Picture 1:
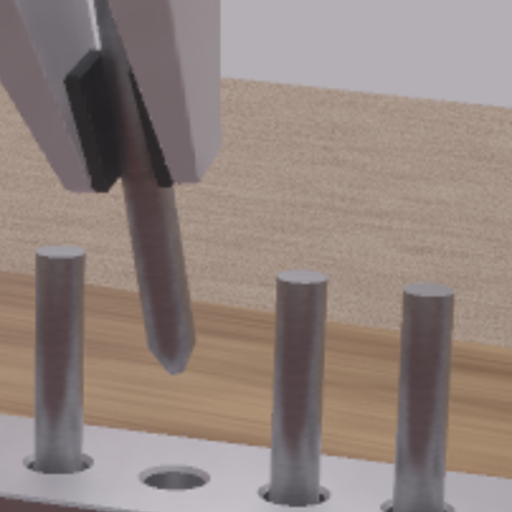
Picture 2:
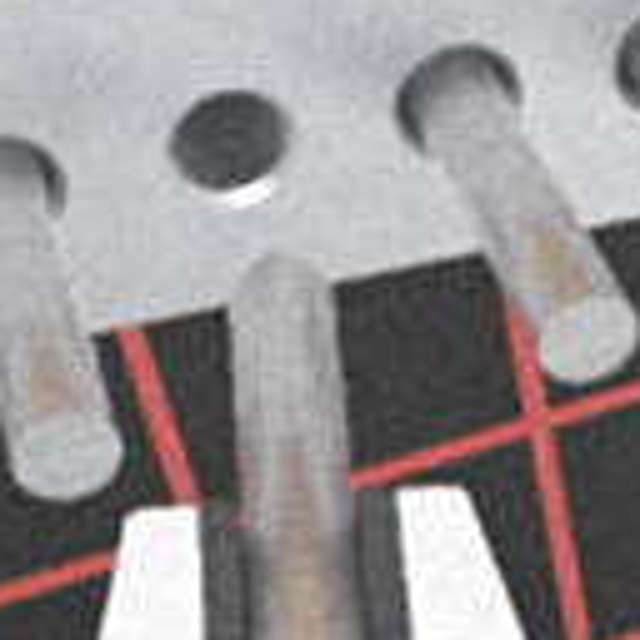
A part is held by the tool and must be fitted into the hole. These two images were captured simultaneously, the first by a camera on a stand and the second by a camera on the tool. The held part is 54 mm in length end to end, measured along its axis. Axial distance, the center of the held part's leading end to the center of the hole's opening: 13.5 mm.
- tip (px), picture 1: (176, 372)
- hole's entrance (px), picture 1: (174, 477)
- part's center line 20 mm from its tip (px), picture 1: (151, 212)
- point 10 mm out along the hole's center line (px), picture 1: (176, 399)
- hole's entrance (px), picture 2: (232, 148)
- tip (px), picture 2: (278, 263)
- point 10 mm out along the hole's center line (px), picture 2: (266, 232)
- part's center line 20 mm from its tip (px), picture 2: (295, 475)
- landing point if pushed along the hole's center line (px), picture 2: (231, 148)
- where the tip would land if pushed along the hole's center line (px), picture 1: (174, 477)
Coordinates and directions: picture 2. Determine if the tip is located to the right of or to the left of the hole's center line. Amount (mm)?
0 mm
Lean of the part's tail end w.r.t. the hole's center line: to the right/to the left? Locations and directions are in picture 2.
left
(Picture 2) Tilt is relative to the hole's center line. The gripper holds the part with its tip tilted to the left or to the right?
The tip is tilted to the right.
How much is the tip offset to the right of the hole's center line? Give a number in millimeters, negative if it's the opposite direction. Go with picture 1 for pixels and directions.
0
